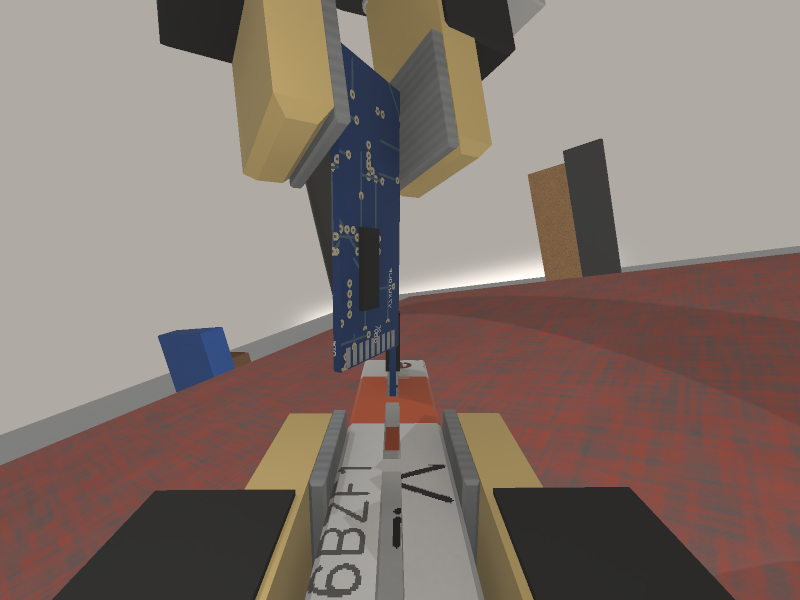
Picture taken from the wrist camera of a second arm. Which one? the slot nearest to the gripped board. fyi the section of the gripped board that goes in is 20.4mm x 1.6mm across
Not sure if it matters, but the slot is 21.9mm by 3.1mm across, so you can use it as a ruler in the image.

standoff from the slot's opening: 1.45 cm
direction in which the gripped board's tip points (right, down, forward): [-0.01, 0.99, 0.14]
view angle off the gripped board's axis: 73°
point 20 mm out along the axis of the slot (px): (392, 329)
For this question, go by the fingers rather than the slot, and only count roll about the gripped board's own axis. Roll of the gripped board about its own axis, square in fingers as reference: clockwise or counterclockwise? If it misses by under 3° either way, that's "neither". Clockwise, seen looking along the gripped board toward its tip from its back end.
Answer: counterclockwise
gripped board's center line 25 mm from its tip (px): (370, 226)
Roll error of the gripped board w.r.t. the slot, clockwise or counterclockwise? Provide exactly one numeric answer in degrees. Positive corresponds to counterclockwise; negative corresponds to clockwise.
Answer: -29
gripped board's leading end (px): (370, 357)
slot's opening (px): (392, 426)
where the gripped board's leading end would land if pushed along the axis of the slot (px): (370, 426)
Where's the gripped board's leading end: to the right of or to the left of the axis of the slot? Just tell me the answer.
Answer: left
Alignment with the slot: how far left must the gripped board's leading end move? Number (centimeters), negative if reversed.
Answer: -0.43
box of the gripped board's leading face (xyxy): [333, 344, 398, 373]
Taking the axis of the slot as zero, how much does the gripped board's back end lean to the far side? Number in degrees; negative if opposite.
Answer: 1
